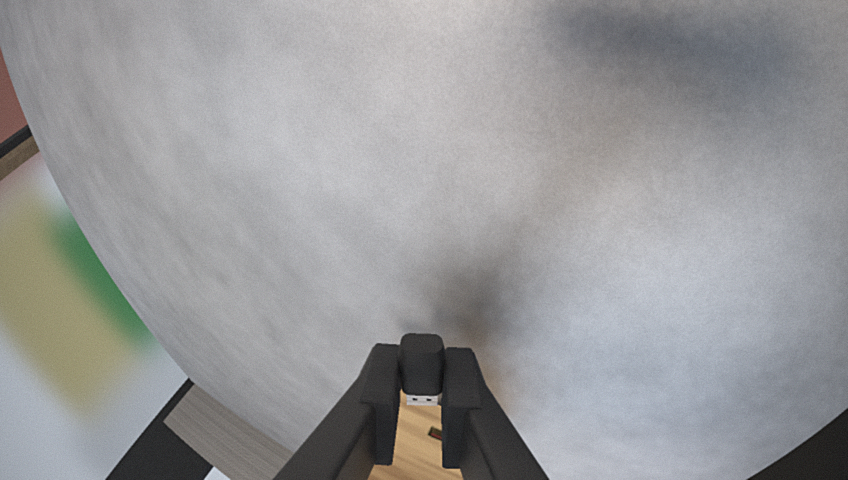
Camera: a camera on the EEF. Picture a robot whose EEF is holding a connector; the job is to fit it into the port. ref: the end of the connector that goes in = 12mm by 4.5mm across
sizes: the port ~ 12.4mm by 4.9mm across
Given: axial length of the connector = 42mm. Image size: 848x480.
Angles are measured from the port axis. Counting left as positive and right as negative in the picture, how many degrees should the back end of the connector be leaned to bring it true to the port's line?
-2°
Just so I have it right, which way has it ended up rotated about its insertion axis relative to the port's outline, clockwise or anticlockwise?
Anticlockwise
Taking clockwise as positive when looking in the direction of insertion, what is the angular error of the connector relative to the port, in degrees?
-23°
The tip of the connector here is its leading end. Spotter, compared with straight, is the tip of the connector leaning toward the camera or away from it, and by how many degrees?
Toward the camera, 2°
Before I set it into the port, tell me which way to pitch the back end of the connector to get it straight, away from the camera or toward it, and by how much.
Toward the camera by 2°
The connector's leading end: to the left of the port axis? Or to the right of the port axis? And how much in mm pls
Left, 10 mm
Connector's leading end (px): [422, 400]
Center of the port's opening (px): [441, 435]
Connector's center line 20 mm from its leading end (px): [422, 376]
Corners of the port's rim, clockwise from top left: [431, 426], [455, 436], [450, 445], [427, 434]
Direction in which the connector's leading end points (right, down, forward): [0.00, 0.75, 0.66]
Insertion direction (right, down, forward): [-0.03, 0.73, 0.68]
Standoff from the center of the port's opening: 41 mm
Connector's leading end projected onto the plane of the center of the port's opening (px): [420, 434]
